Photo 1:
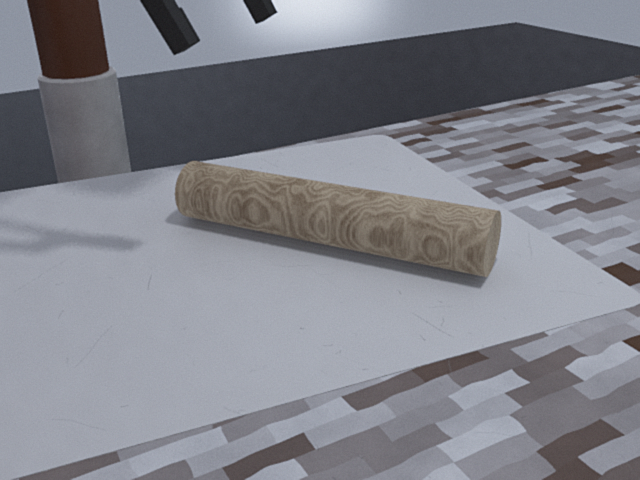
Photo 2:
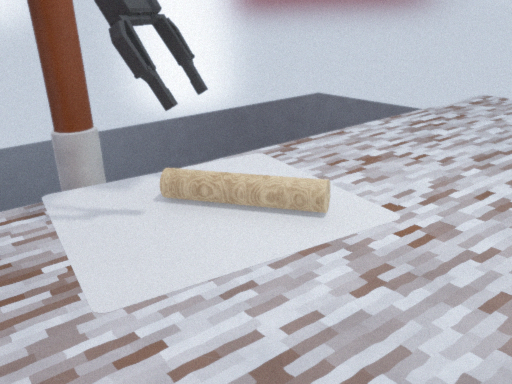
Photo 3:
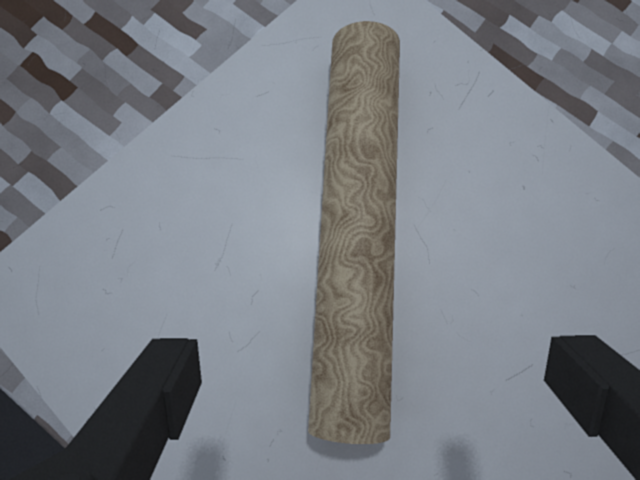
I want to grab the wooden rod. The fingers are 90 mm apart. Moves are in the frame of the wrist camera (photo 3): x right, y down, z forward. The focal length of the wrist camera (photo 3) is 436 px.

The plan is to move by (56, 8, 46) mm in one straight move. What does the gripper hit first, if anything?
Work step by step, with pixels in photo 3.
Path of the gripper's tip: (373, 359) to (510, 347)
Height above the table: 131 mm to 84 mm
Nothing is in the way.
Answer: Nothing

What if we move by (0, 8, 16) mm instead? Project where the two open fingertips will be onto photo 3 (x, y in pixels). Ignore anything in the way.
(215, 373) and (518, 371)

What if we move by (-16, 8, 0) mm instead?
(139, 390) and (485, 387)
